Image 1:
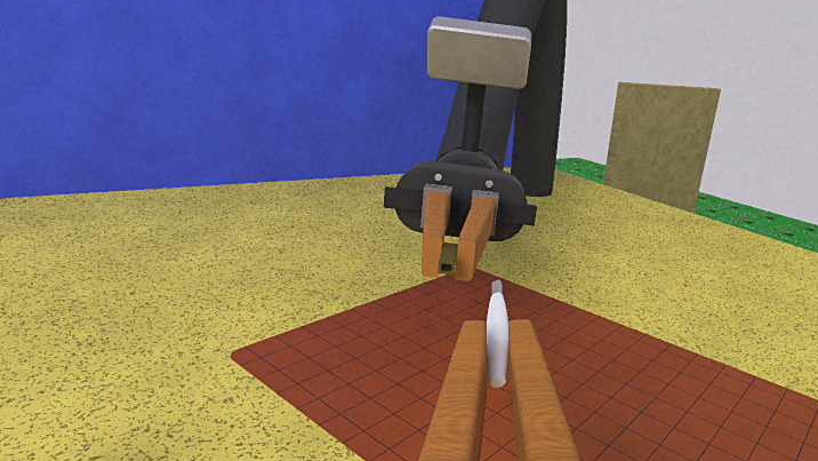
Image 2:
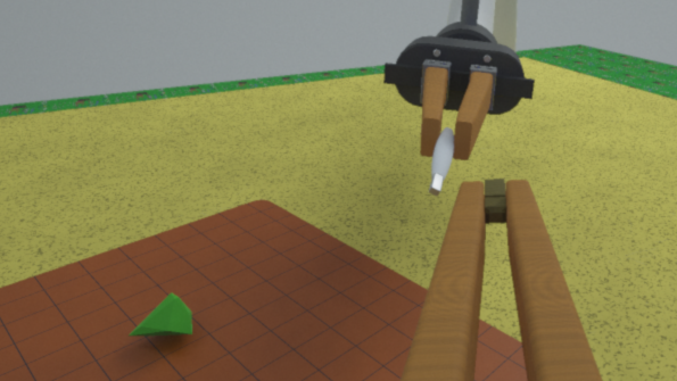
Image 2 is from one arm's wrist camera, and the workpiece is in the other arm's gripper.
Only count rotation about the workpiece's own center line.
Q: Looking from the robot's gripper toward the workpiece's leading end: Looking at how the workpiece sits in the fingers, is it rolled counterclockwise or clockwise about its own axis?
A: counterclockwise
